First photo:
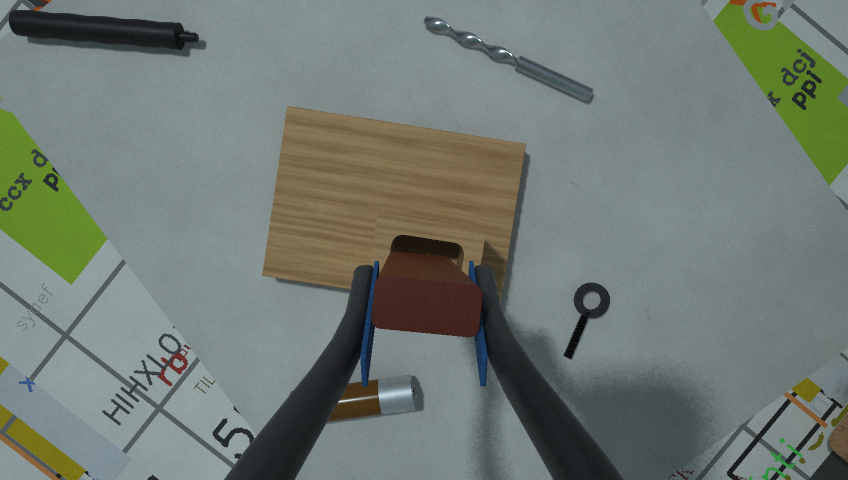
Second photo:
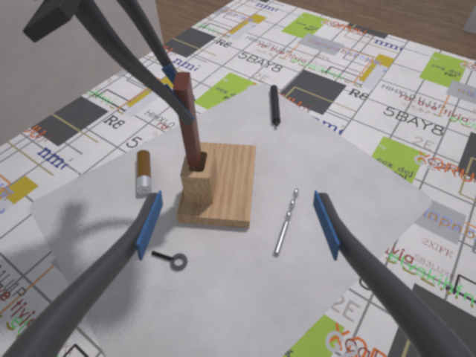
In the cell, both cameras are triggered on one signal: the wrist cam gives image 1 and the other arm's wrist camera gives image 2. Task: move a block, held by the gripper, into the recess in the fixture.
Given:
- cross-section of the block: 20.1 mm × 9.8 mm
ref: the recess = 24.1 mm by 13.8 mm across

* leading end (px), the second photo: (194, 156)
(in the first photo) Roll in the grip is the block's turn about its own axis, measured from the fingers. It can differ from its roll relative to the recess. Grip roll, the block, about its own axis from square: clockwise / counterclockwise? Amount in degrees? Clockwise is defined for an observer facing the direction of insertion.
clockwise, 6 deg
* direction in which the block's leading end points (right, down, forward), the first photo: [-0.03, -0.04, 1.00]
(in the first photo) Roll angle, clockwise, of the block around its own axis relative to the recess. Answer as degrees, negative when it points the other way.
-3
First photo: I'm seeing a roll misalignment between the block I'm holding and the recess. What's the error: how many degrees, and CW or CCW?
3° CCW
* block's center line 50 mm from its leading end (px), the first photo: (422, 288)
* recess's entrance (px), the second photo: (198, 161)
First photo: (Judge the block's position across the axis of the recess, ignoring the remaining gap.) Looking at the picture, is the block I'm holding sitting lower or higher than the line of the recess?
lower
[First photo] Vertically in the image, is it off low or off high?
Low
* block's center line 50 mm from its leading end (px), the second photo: (187, 113)
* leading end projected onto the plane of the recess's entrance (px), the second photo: (194, 159)
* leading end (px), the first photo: (418, 269)
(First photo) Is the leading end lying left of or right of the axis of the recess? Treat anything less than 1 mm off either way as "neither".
left
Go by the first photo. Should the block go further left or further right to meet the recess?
right
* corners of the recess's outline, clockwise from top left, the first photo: (393, 233), (465, 244), (459, 285), (386, 274)
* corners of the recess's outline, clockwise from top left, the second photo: (192, 150), (208, 151), (203, 172), (187, 171)
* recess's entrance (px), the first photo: (426, 259)
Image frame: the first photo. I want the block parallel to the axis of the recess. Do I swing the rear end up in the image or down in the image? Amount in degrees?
0 deg
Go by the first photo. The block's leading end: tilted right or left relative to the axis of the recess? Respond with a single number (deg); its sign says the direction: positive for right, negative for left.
-1
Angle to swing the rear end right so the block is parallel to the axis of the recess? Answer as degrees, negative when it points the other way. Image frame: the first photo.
-1
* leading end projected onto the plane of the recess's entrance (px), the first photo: (418, 268)
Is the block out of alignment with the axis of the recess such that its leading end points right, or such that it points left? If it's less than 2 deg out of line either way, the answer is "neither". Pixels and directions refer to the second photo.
neither
